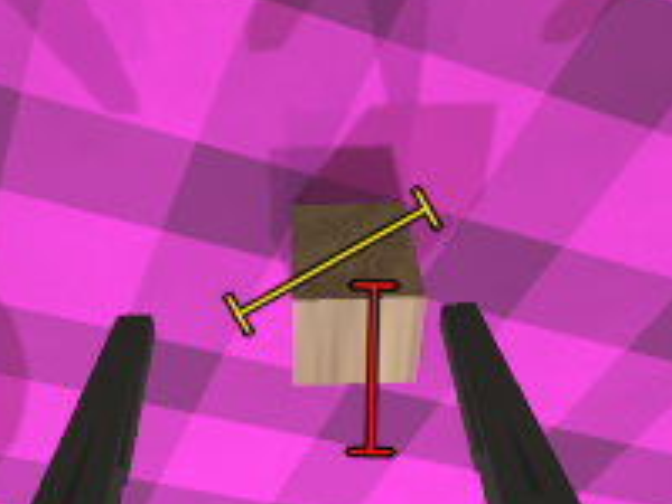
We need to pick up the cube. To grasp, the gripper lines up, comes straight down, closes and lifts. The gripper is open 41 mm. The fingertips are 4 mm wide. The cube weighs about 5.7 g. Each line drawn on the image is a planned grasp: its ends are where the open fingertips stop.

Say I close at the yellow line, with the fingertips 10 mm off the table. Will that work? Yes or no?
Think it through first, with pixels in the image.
Open fingertips: (238, 314) and (426, 208)
Way in: clear.
The fingers overlap it by 11 mm from their tips.
They meet a corner or a slope.
That's too steep for friction to hold.
Answer: No
